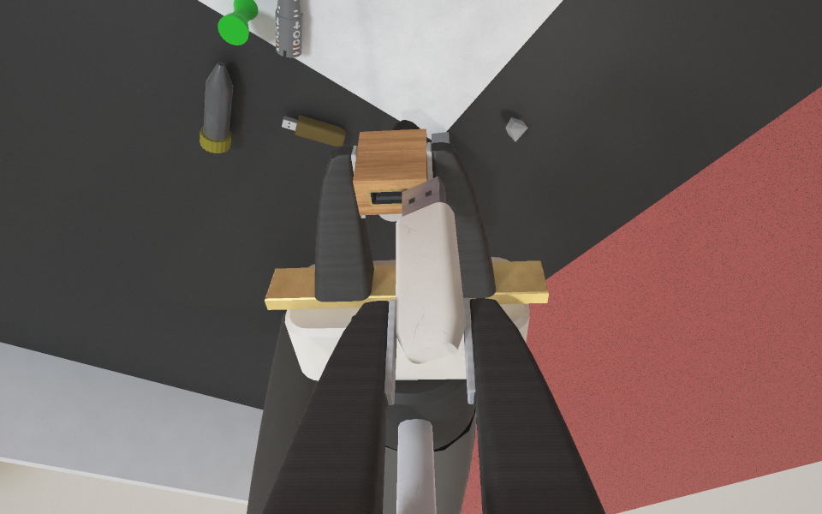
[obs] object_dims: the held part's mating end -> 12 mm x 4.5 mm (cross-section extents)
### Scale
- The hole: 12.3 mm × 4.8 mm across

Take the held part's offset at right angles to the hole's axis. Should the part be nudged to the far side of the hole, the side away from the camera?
Yes
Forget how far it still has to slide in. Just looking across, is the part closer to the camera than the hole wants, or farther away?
closer
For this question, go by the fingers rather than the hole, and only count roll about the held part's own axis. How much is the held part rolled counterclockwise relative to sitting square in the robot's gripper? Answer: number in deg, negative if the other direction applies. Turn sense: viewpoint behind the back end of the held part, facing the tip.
26
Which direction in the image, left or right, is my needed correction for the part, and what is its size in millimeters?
Left, 9.1 mm
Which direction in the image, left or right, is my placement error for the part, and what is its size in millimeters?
Right, 9.1 mm
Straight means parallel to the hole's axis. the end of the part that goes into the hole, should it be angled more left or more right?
right
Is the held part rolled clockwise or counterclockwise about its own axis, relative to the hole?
Counterclockwise
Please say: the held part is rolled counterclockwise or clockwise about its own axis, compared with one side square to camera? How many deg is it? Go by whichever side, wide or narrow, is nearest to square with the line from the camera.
26° counterclockwise
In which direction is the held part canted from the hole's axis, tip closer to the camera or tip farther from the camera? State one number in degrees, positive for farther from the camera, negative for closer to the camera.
0
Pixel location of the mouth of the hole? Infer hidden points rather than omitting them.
[391, 197]
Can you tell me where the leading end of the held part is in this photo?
[423, 188]
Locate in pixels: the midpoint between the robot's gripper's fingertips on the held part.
[429, 305]
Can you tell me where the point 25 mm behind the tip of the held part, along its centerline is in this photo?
[426, 254]
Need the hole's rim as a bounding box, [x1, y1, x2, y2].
[370, 190, 413, 204]
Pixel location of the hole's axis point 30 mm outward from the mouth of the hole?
[386, 277]
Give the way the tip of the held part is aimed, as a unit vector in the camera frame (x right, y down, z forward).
[-0.02, -0.76, 0.65]
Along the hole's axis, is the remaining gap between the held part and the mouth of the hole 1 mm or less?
Yes
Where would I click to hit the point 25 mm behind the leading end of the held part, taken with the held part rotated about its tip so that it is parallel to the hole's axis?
[423, 254]
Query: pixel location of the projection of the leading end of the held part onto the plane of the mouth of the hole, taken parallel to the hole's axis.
[423, 188]
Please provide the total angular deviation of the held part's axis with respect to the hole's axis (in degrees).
2
